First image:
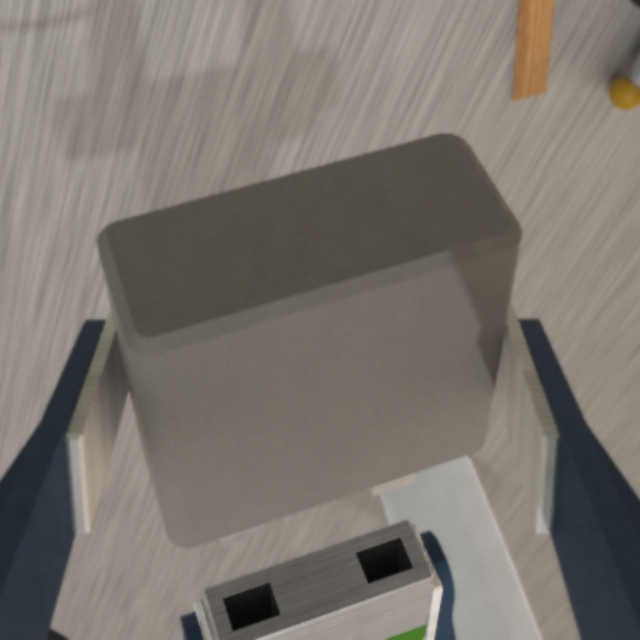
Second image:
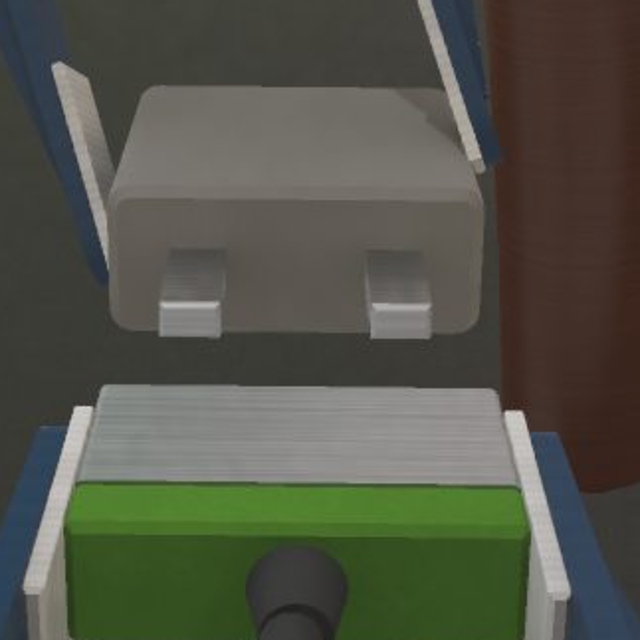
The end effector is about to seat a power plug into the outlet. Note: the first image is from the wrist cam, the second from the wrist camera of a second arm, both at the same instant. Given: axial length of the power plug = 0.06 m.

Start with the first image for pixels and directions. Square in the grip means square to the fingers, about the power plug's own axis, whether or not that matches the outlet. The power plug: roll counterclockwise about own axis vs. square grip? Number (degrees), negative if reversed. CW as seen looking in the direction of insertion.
19.6
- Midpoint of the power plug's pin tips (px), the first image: (314, 503)
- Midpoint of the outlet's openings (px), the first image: (318, 583)
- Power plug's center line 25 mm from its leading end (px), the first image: (312, 407)
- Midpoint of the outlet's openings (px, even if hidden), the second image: (298, 438)
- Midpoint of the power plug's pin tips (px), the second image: (295, 322)
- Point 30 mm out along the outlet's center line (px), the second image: (300, 305)
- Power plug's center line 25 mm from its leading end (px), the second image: (295, 236)
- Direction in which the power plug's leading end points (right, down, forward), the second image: [0.01, 0.33, -0.94]
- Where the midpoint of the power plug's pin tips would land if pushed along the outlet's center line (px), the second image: (293, 440)
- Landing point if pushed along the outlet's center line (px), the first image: (315, 583)
